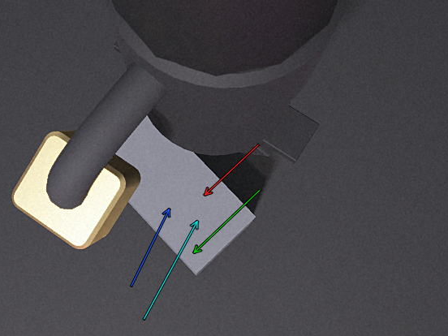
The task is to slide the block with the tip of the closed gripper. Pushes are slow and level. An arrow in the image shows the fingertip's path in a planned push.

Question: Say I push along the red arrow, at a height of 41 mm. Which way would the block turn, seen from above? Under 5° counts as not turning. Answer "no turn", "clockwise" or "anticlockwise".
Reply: clockwise
